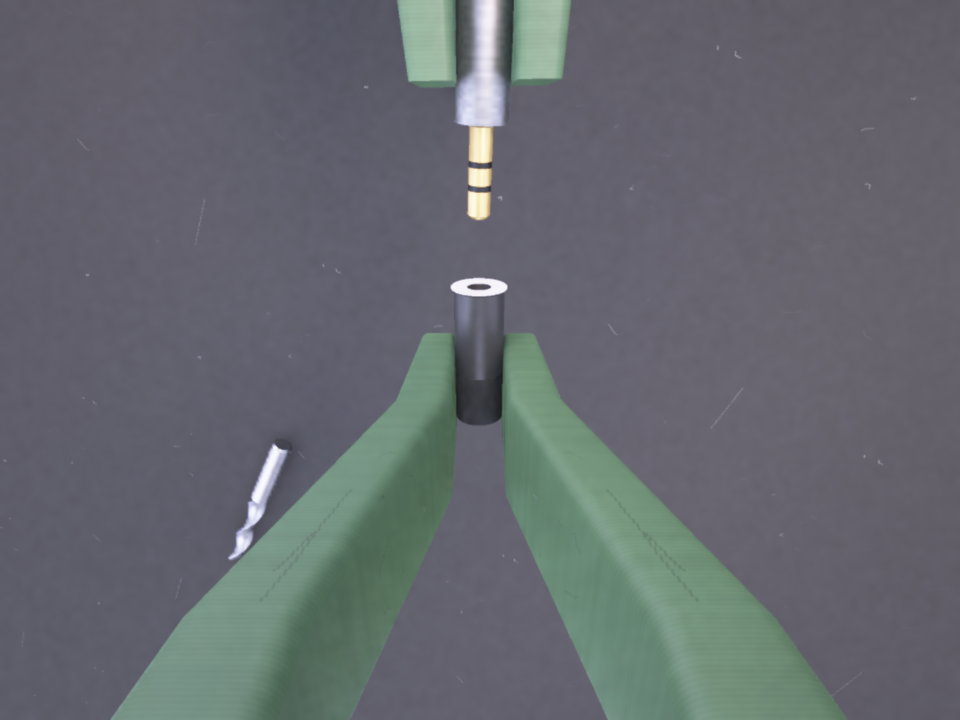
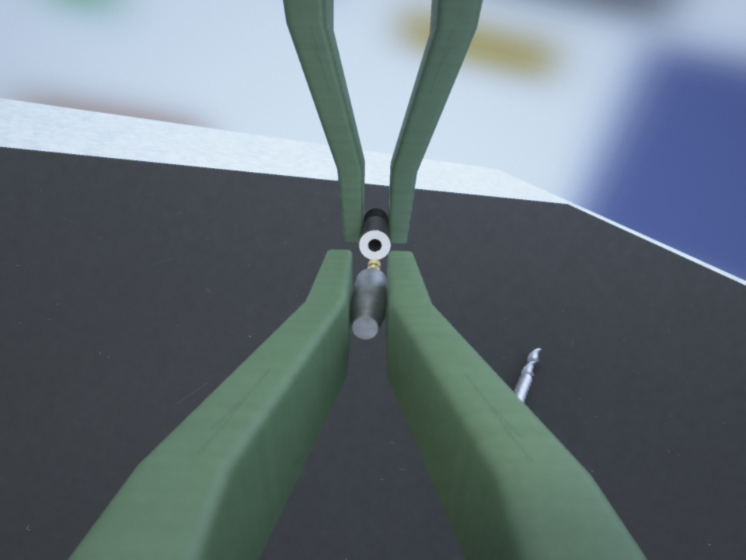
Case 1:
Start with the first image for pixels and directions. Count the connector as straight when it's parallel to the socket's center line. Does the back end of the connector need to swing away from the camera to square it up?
Yes
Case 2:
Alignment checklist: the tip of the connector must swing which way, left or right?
right
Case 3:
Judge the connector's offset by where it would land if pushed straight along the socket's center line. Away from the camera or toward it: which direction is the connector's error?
Away from the camera.
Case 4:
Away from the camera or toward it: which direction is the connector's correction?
Toward the camera.
